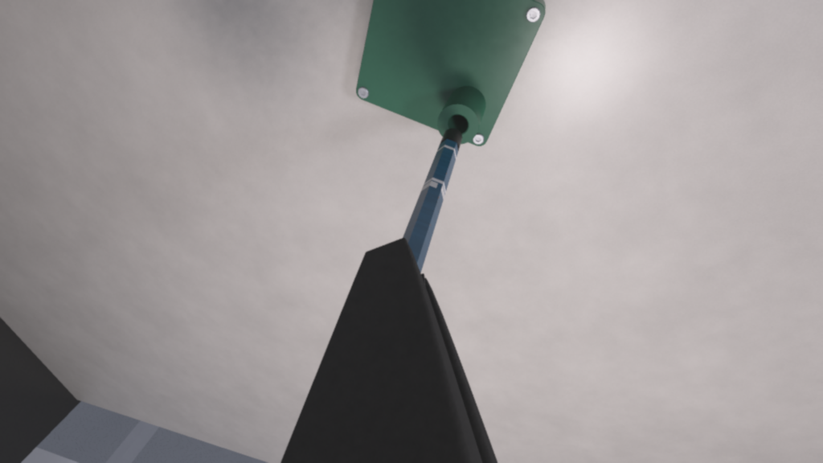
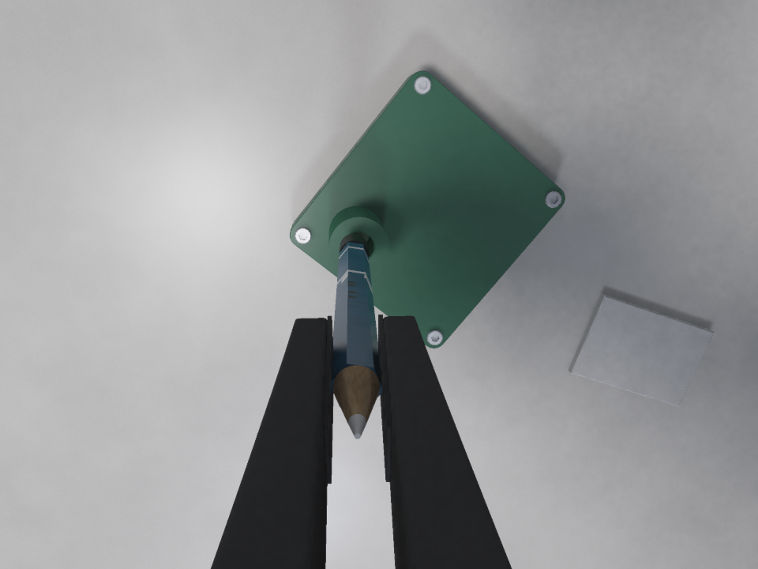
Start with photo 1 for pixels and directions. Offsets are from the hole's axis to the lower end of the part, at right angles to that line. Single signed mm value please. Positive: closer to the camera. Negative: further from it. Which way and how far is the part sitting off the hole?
-3

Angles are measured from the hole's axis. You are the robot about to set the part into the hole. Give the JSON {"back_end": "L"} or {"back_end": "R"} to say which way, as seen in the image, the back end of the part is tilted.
{"back_end": "R"}

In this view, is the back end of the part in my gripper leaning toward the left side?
No
